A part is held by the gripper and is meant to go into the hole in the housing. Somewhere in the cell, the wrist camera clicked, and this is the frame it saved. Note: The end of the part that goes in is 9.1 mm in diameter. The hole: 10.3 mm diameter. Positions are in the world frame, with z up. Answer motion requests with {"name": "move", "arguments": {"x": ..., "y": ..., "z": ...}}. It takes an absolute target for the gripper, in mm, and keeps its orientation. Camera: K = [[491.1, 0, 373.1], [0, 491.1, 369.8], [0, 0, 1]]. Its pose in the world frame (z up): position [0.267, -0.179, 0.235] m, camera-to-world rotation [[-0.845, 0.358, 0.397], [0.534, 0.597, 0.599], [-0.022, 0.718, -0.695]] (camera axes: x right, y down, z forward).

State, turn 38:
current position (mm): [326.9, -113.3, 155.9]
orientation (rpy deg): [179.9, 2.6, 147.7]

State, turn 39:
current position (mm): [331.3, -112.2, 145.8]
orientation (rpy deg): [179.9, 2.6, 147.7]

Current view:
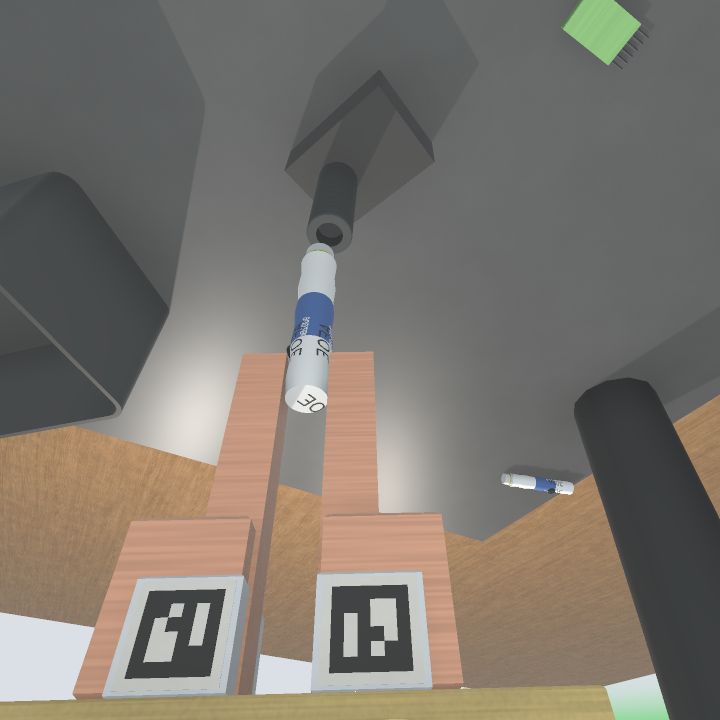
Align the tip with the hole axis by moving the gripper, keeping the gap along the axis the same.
{"name": "move", "arguments": {"x": 336.6, "y": -103.9, "z": 145.8}}
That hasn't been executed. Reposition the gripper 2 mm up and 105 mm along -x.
{"name": "move", "arguments": {"x": 226.3, "y": -112.2, "z": 147.8}}
